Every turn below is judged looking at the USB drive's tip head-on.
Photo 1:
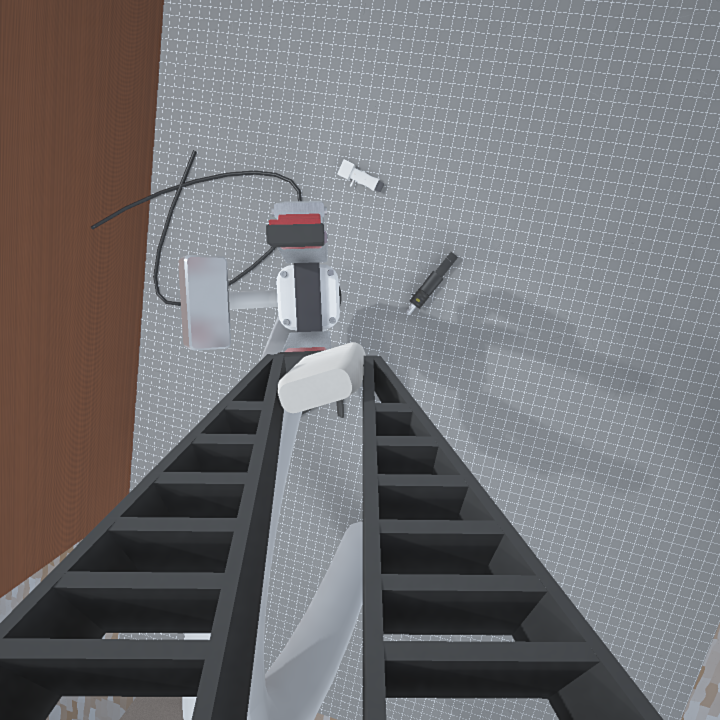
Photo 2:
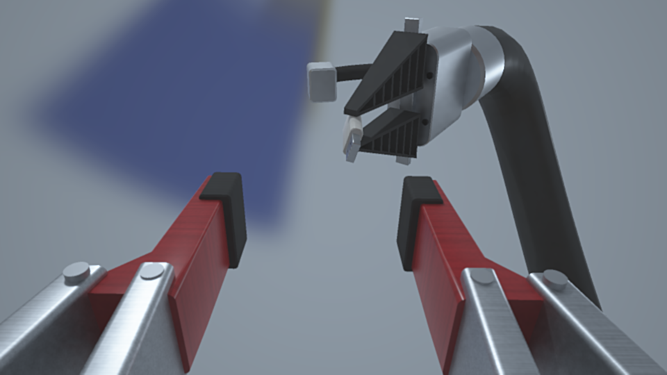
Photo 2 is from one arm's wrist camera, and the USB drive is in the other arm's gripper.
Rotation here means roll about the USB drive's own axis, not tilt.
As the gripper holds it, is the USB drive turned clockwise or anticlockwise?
Clockwise
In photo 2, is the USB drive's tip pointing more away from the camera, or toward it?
Toward
